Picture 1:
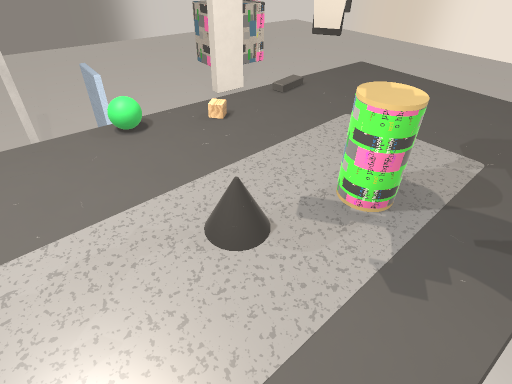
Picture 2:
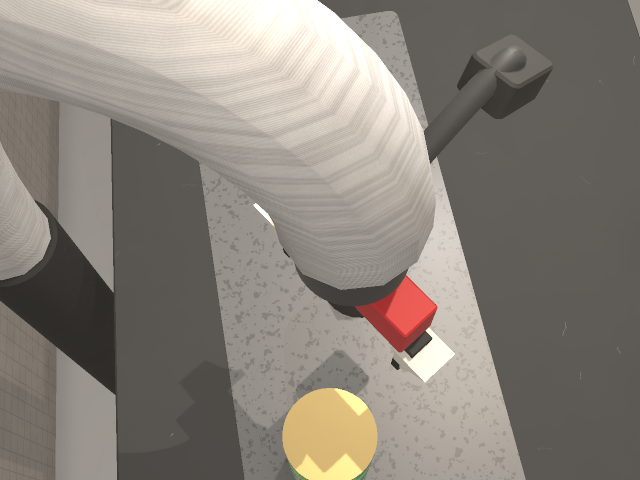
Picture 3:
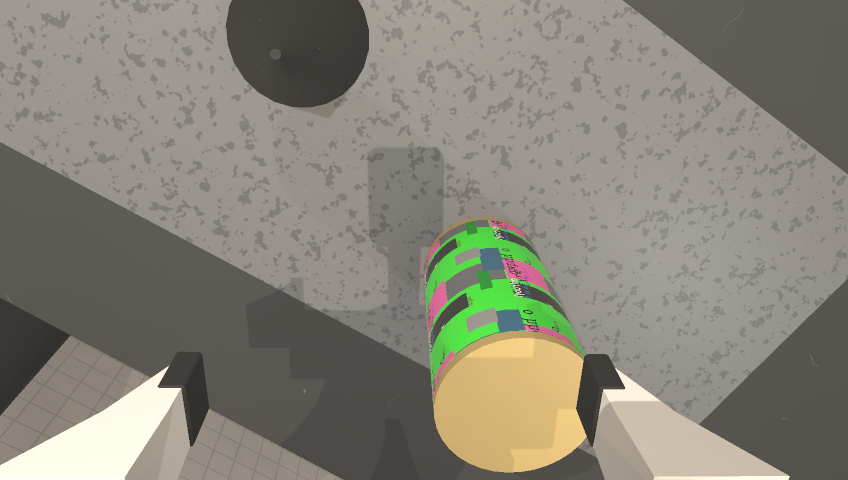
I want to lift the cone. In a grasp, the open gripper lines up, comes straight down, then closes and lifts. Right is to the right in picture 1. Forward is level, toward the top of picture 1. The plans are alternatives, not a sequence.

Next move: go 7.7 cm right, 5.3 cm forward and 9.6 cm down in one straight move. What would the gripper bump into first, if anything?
The can

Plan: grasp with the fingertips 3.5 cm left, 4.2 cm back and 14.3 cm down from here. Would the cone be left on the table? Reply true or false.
true

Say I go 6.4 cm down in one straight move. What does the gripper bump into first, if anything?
Nothing

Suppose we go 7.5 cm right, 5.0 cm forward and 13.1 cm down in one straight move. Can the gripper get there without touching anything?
No
